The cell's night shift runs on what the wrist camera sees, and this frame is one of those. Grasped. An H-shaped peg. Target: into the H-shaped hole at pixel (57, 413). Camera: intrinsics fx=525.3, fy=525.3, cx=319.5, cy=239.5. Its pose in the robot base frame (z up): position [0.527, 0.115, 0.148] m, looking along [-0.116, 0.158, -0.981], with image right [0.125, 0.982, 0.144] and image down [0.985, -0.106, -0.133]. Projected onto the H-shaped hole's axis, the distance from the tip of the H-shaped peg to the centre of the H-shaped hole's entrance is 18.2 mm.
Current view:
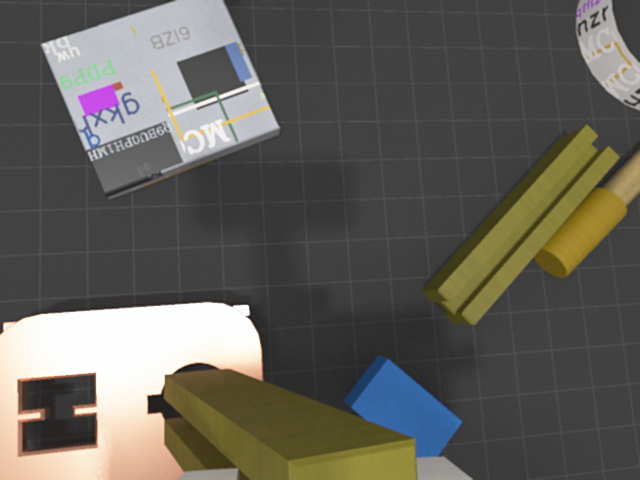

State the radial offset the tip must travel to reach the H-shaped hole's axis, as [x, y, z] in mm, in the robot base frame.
[-0.7, -42.0, 0.0]
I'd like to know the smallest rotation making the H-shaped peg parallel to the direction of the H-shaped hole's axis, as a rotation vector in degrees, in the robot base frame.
[17, -3, 0]
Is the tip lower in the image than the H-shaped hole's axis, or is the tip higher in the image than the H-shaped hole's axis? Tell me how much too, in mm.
4.6 mm higher
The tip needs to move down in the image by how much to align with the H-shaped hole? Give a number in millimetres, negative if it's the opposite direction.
+4.6
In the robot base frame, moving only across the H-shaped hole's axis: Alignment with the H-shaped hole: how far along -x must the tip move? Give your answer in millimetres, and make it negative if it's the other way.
+0.7
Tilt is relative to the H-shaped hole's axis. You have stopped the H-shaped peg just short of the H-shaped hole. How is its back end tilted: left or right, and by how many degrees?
Right, 17°
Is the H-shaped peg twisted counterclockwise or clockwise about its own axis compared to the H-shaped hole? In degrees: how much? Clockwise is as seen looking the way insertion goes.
2° clockwise
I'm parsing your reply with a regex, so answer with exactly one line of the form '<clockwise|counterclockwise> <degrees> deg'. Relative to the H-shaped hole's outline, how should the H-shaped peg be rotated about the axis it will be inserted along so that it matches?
counterclockwise 2 deg
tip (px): (197, 404)
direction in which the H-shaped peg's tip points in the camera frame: [-0.43, 0.11, 0.90]
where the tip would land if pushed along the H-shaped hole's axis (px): (202, 394)
